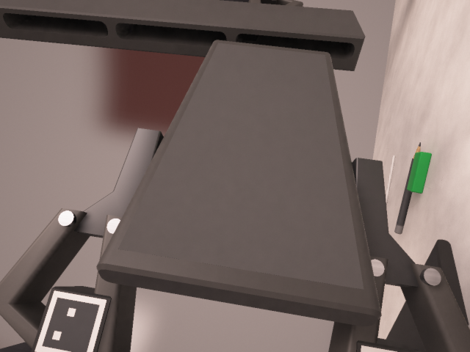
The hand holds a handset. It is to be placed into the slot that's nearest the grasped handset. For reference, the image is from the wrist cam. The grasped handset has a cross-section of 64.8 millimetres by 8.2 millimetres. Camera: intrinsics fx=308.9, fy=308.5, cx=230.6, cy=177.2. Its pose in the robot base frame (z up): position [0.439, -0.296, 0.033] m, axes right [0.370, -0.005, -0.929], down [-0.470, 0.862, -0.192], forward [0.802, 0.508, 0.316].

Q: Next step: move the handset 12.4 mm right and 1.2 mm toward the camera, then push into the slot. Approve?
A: Yes. It's already straight, so go ahead.
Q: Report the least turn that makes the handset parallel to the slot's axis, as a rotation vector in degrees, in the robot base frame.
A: [0, 0, 1]
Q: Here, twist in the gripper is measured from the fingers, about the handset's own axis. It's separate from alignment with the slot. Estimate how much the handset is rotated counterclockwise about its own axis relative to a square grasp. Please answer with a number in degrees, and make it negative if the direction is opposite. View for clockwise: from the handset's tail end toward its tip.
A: 0
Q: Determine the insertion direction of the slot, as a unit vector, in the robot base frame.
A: [0.95, -0.21, 0.22]
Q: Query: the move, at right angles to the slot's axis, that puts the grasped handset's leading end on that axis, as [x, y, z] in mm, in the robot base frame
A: [2.5, -1.2, -12.2]
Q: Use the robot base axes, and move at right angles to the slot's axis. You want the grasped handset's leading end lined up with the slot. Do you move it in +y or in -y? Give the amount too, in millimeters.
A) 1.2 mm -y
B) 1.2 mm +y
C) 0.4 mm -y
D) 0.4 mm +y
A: A
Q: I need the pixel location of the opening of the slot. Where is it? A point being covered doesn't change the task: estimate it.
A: (293, 46)
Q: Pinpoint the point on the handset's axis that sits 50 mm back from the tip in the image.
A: (263, 98)
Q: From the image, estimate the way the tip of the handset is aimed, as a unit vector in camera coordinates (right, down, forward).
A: [0.15, -0.68, 0.71]
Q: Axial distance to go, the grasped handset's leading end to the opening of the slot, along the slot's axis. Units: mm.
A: 7.0 mm
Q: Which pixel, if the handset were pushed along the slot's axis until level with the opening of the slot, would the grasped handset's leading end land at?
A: (271, 48)
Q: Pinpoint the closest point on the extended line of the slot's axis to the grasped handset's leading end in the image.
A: (293, 51)
